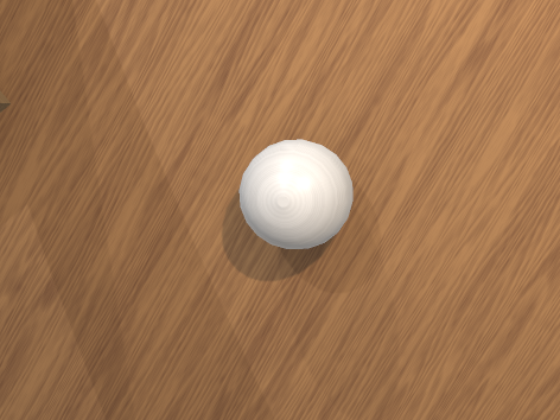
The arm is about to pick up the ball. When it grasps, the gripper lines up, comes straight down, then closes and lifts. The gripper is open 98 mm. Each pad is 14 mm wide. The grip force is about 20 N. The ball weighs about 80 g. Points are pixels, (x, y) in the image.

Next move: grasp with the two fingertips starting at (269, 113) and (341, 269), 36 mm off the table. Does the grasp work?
Yes
